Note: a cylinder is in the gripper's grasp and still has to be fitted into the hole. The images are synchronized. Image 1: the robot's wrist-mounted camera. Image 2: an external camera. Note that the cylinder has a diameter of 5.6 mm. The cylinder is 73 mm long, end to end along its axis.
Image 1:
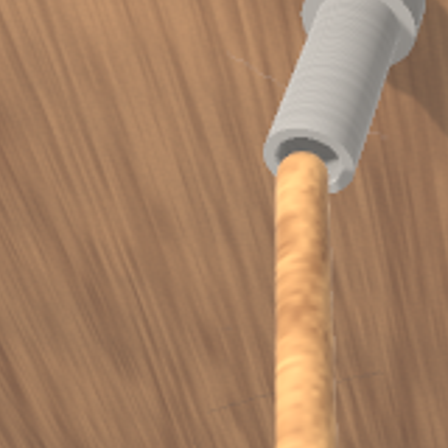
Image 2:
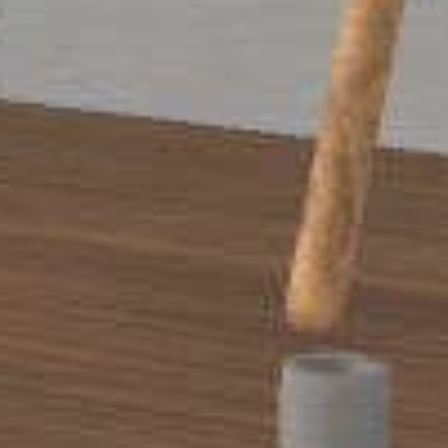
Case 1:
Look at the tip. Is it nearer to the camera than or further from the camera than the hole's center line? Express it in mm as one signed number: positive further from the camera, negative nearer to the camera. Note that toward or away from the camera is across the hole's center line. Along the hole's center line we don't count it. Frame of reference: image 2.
2.0
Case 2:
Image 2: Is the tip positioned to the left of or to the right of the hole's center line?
Left
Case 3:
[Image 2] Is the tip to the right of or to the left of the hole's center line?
Left
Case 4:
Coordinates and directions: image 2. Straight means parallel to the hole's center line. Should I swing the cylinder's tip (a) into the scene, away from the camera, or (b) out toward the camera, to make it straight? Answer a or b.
a
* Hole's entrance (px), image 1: [308, 162]
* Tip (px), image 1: [302, 158]
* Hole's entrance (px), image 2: [335, 364]
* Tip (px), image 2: [308, 332]
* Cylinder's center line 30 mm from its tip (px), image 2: [369, 29]
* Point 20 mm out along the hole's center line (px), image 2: [342, 162]
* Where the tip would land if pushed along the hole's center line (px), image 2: [307, 359]
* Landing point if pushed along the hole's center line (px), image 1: [308, 141]
